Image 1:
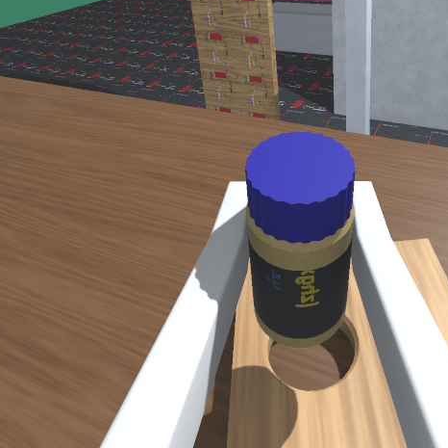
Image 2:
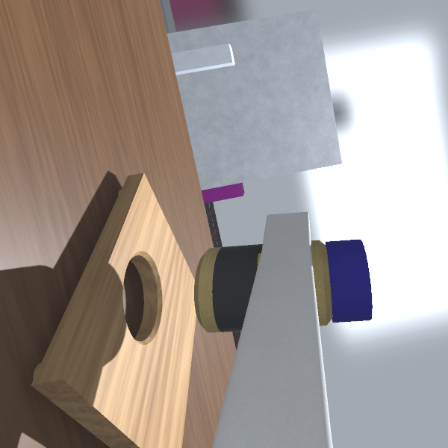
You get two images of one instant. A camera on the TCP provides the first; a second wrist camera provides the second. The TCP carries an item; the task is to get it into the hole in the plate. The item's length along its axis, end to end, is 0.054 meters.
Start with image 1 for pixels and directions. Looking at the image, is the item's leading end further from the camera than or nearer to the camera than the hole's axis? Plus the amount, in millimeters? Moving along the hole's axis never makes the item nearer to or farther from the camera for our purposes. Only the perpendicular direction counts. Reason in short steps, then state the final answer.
Image 1: leading end at (300, 305), hole at (310, 342)
Image 2: leading end at (205, 289), hole at (144, 295)
Let g be the gap along the axis, d the offset away from image 1's camera, and s the offset to the right in image 1
s ≈ -2.6 mm
In image 1 it looks 9.8 mm out along the axis: 0.6 g + 0.8 d + 0.01 s = 9.8
In image 2 it looks 18.9 mm out along the axis: 0.92 g + 0.26 d + 0.3 s = 18.9
Solving: g = 22.7 mm, d = -4.8 mm
So: nearer, 4.8 mm

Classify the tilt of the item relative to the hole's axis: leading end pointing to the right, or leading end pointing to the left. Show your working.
Leading end at (300, 305)
50 mm back along its center line: (300, 176)
If it were straight, that would be at (290, 161)
The difference has a component of 8.6 px to the right
At about 4.08 px/mm, that's 8.6 / 4.08 = 2.1 mm
Its rear end leans asin(2.1 / 50) = 2° that way, so its leading end points to the left
So: left

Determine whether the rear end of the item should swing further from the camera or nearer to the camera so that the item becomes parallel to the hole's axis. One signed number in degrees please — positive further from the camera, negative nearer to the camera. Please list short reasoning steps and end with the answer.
Leading end at (300, 305)
50 mm back along its center line: (300, 176)
If it were straight, that would be at (290, 161)
The difference has a component of 14.7 px nearer to the camera
At about 2.31 px/mm, that's 14.7 / 2.31 = 6.4 mm
Its rear end leans asin(6.4 / 50) = 7° that way, so its leading end points further from the camera
So: 7

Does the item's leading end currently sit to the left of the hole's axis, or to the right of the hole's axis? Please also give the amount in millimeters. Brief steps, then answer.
Leading end at (300, 305), hole at (310, 342)
Gap along the axis ≈ 22.7 mm
Pushed straight in, it lands at (303, 357)
Its miss has a component of 8.1 px to the left
Scale that way ≈ 3.11 px/mm
Offset = 8.1 / 3.11 = 2.6 mm
So: left, 2.6 mm
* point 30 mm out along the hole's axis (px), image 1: (307, 273)
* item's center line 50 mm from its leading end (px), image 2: (352, 279)
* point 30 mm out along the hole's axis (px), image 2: (229, 278)
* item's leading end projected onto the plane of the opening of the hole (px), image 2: (138, 302)
